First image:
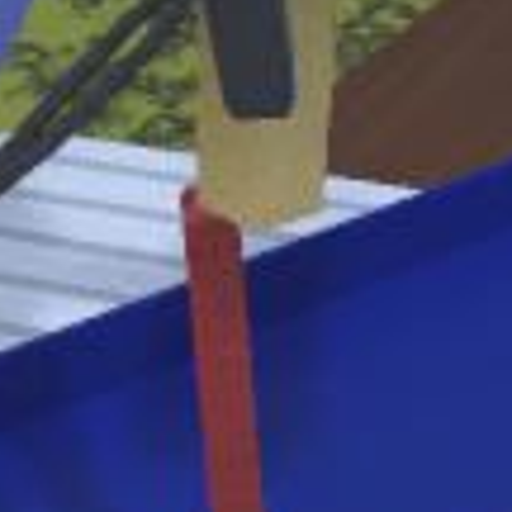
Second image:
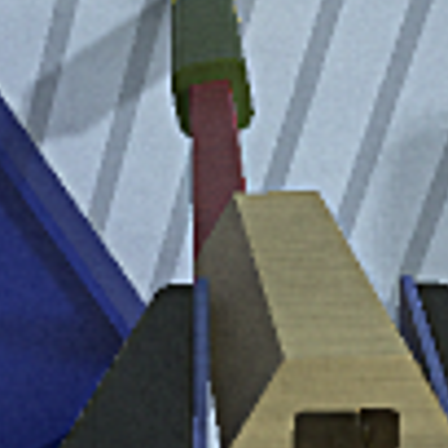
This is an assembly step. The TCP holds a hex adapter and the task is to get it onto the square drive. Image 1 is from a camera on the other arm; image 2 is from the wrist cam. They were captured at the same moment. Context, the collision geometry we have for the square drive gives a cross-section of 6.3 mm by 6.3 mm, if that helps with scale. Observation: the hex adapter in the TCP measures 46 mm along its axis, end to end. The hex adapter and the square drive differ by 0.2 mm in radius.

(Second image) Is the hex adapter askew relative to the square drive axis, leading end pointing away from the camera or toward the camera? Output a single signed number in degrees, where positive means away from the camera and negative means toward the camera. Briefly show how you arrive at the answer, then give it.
Leading end at (275, 261)
30 mm back along its center line: (315, 373)
If it were straight, that would be at (301, 409)
The difference has a component of 33.1 px toward the camera
At about 12.01 px/mm, that's 33.1 / 12.01 = 2.8 mm
Its rear end leans asin(2.8 / 30) = 5° that way, so its leading end points away from the camera
Answer: +5
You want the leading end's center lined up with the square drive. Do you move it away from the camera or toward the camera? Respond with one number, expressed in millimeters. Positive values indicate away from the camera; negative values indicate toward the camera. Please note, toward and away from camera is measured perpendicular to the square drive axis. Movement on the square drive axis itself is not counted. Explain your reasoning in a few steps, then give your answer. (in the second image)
The second image: leading end at (275, 261), square drive at (230, 313)
The first image: leading end at (262, 188), square drive at (208, 193)
Let g be the gap along the axis, d the offset away from the second image's camera, and s the offset to the right in the second image
s ≈ 5.0 mm
In the second image it looks -4.5 mm out along the axis: 0.4 g + 0.91 d - 0.04 s = -4.5
In the first image it looks -0.2 mm out along the axis: 0.82 g + 0.03 d - 0.57 s = -0.2
Solving: g = 3.5 mm, d = -6.2 mm
Answer: +6.2
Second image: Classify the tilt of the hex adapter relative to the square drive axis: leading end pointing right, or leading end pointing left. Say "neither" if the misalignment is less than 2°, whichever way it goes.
left
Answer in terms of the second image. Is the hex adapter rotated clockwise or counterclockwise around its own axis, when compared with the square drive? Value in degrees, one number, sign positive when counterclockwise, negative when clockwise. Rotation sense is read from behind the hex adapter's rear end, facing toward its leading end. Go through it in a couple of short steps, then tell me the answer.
Across its leading end, its midline runs from (197, 263) to (352, 260)
Matched to the square drive, that would run from (199, 276) to (352, 246)
So it's rolled about 10° clockwise
Answer: -10
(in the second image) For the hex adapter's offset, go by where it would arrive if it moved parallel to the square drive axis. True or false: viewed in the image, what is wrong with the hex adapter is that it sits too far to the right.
True
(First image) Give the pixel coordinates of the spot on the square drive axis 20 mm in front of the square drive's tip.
(194, 40)
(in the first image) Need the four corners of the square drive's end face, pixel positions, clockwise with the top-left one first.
(184, 183), (229, 177), (232, 204), (186, 209)
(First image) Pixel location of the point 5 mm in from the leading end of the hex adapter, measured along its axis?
(264, 151)
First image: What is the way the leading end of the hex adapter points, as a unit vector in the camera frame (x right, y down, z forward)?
[-0.09, 0.89, 0.45]
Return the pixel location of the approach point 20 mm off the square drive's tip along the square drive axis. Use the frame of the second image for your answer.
(238, 407)
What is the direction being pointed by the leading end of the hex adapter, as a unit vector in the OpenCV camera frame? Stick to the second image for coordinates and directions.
[-0.04, -0.31, 0.95]
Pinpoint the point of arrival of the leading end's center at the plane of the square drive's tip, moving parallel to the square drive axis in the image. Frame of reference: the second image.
(273, 248)
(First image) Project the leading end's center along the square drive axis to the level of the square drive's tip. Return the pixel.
(264, 214)
